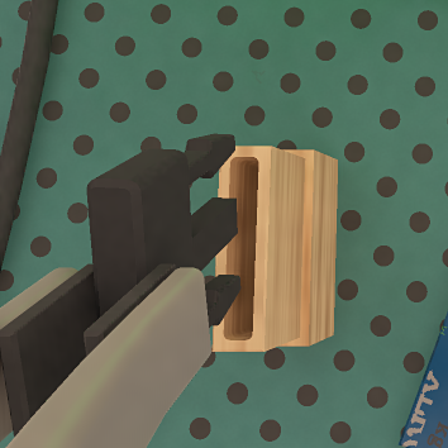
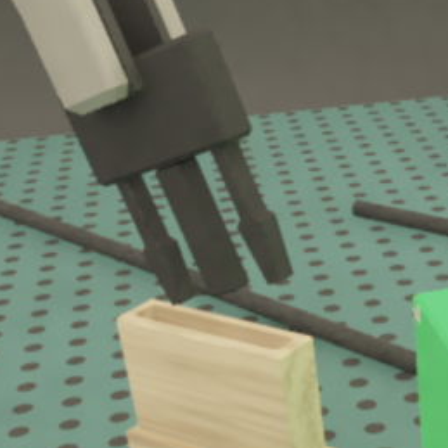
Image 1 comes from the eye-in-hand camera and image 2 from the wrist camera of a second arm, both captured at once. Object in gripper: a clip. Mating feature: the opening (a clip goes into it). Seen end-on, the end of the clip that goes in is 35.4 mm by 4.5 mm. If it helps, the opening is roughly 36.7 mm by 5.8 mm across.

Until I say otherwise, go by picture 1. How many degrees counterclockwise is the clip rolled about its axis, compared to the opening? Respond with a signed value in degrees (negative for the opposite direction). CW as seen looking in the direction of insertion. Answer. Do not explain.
-3

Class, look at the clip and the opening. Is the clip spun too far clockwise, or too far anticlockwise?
clockwise

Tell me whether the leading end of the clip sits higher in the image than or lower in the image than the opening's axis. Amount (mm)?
6.3 mm higher

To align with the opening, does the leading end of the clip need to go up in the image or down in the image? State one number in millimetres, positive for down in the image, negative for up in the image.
6.3

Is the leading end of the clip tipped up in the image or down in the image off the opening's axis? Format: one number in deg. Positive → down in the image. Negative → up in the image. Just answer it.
-20

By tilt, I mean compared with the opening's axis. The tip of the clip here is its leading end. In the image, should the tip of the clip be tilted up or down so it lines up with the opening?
down

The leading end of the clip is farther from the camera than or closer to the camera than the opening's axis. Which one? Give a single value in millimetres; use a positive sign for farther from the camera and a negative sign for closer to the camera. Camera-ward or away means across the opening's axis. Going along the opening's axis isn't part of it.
0.4

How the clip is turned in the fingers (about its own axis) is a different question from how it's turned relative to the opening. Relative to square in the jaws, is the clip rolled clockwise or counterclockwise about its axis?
Clockwise
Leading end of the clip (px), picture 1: x=226, y=214
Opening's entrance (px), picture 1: x=241, y=247
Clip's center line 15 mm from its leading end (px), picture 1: x=196, y=241
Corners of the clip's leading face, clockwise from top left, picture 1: x=210, y=133, x=234, y=134, x=240, y=291, x=217, y=290
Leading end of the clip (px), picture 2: x=230, y=290
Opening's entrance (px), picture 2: x=211, y=326
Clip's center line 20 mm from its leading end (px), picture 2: x=186, y=190
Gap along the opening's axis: 8.8 mm
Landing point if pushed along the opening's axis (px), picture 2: x=237, y=332
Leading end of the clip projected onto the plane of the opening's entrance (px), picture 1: x=241, y=216

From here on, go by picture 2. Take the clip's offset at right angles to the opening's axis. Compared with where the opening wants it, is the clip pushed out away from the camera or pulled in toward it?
Pulled in

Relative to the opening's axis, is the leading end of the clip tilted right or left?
Right

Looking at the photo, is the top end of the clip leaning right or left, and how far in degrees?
Left, 15°
